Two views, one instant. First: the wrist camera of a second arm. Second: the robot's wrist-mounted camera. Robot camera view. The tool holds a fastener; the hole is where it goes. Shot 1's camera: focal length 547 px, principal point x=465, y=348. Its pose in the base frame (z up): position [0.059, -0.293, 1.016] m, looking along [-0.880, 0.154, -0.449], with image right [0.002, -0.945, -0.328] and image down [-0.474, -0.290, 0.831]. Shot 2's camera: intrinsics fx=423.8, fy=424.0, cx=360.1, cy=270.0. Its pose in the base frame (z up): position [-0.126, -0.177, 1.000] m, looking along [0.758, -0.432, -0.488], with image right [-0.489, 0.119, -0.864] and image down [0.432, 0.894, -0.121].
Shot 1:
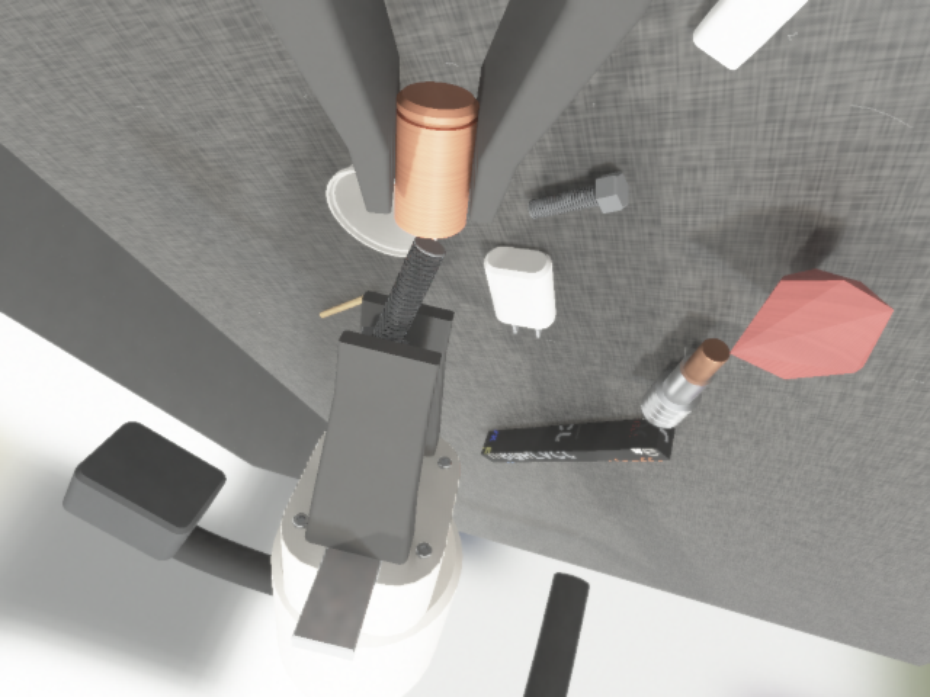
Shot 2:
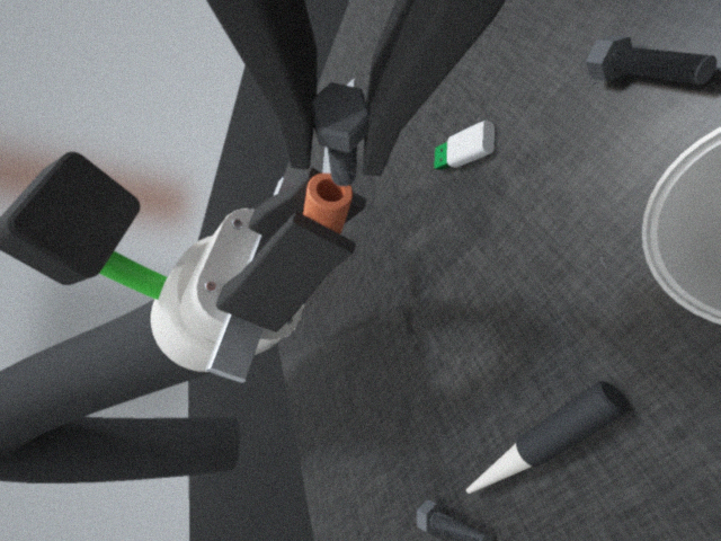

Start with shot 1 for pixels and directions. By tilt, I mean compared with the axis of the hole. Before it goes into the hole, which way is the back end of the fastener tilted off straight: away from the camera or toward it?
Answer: The back end is tilted 7° toward the camera.

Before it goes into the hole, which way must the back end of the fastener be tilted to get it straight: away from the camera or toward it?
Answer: The back end must be tilted 7° away from the camera.

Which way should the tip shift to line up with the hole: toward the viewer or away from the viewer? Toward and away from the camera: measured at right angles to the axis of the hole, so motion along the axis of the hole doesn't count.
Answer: Toward

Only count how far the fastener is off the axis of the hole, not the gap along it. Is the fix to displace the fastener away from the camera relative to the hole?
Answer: No
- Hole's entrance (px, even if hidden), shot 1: x=430, y=219
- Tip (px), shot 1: x=430, y=245
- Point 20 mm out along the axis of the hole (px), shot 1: x=425, y=293
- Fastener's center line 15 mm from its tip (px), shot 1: x=406, y=297
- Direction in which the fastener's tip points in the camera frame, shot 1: [0.42, -0.72, -0.55]
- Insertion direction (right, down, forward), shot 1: [0.10, -0.71, -0.70]
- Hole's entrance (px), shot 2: x=330, y=190
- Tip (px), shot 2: x=343, y=175
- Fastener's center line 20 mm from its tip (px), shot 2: x=341, y=144
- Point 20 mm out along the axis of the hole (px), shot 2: x=340, y=146
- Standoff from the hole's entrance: 8.4 mm
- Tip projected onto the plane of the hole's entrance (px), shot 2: x=339, y=191
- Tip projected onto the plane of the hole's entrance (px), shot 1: x=432, y=212

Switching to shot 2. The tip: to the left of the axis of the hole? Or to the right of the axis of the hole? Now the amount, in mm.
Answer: 3.0 mm right

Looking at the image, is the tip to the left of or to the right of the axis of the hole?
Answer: Right
